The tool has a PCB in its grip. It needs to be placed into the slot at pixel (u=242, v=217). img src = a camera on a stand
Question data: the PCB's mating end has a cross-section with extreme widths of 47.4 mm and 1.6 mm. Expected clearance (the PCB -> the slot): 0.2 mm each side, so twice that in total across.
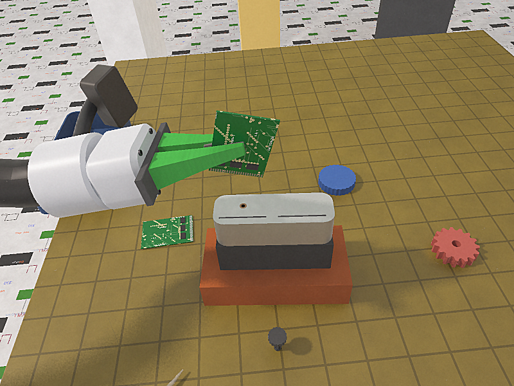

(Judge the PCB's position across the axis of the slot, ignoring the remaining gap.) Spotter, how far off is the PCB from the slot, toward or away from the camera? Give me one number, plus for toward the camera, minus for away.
+8.4 mm
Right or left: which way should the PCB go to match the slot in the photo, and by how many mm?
Right, 1.6 mm
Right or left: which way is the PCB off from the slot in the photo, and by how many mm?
Left, 1.6 mm
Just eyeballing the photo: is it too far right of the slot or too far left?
It's too far left.
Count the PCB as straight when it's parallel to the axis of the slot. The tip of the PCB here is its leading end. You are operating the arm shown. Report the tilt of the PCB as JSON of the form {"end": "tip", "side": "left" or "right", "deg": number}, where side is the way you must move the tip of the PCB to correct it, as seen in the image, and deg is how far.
{"end": "tip", "side": "right", "deg": 11.9}
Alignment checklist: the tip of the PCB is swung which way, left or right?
left
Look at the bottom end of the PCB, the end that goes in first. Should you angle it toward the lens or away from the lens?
toward
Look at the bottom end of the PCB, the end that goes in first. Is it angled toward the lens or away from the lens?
away
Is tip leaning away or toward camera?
away
